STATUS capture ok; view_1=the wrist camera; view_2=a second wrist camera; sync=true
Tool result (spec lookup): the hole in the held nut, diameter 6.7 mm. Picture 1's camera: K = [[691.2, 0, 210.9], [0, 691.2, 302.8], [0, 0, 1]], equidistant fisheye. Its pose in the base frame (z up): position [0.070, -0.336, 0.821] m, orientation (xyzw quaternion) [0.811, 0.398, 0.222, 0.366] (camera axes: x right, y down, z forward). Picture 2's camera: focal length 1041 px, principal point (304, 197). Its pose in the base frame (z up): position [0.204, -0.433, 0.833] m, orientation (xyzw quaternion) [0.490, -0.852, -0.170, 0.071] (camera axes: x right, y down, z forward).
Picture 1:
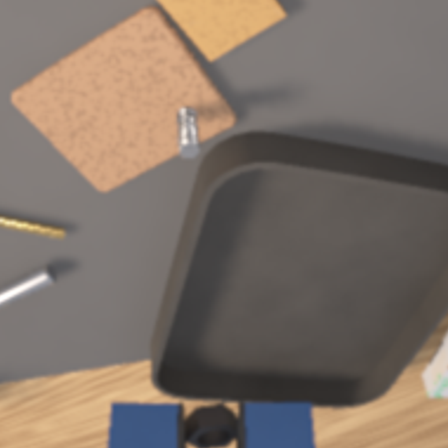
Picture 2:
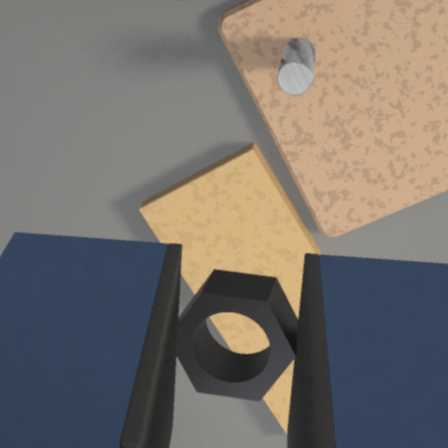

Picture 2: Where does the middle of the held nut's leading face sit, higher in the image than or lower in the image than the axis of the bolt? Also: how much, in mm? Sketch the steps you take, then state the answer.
Leading end at (242, 320), bolt at (294, 78)
Gap along the axis ≈ 85.2 mm
Pushed straight on, it lands at (294, 77)
Its miss has a component of 0.8 px up in the image
Scale that way ≈ 5.9 px/mm
Offset = 0.8 / 5.9 = 0.1 mm
=> 0.1 mm higher

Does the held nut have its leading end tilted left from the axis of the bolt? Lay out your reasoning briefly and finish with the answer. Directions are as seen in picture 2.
Leading end at (242, 320)
10 mm back along its center line: (218, 377)
If it were straight, that would be at (230, 379)
The difference has a component of 11.6 px left
At about 12.45 px/mm, that's 11.6 / 12.45 = 0.9 mm
Its back end leans asin(0.9 / 10) = 5° that way, so its leading end points right
=> no
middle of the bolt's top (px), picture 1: (189, 151)
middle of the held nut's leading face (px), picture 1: (209, 416)
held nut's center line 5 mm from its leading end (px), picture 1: (213, 437)
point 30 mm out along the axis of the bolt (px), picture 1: (194, 224)
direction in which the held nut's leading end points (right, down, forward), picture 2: [0.14, -0.35, 0.93]
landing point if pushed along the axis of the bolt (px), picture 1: (189, 151)
